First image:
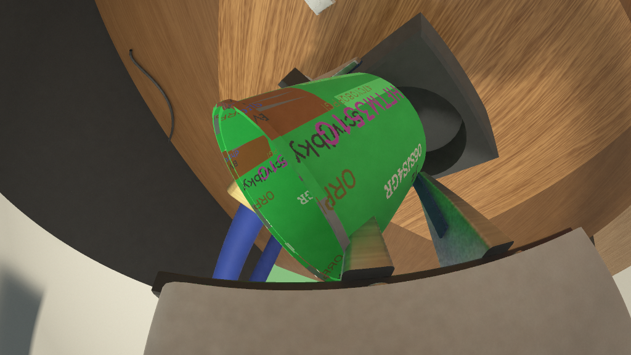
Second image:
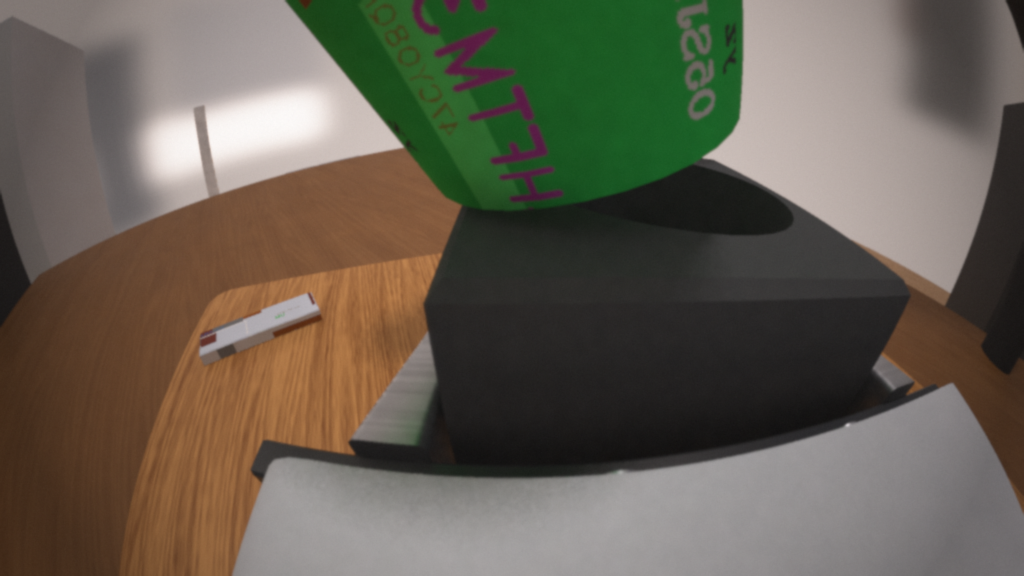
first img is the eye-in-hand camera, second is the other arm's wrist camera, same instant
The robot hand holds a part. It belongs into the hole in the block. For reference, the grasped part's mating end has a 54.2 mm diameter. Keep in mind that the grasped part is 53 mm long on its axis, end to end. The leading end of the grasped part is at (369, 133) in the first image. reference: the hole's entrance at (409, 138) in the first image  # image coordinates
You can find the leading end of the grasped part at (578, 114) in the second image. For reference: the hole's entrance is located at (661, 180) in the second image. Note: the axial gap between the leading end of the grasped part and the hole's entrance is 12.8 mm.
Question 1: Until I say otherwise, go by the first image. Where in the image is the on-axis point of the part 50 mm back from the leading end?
(275, 200)

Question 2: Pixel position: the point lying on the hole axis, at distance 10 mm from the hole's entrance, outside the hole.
(407, 152)

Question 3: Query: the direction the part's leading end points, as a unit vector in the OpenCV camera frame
[0.73, -0.53, 0.43]

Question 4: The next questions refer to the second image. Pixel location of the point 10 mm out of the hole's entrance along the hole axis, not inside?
(666, 133)

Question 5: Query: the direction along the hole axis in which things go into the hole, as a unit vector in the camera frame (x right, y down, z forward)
[0.01, 0.85, 0.52]

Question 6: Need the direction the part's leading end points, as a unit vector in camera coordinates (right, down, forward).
[0.36, 0.66, 0.66]

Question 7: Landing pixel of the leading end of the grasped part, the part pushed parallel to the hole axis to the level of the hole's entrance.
(575, 184)

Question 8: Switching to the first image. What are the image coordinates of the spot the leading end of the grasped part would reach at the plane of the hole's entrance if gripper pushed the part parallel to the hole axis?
(375, 116)

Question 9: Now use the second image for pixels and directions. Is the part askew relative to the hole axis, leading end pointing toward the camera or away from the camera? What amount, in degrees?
Away, 19°

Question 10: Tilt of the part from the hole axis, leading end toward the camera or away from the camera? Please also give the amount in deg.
Away, 19°

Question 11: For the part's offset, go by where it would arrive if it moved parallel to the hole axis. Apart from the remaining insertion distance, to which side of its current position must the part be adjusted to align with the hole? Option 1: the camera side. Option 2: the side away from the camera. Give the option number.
2

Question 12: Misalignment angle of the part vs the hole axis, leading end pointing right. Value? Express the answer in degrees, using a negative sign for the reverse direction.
16

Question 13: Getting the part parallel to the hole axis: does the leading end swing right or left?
Left
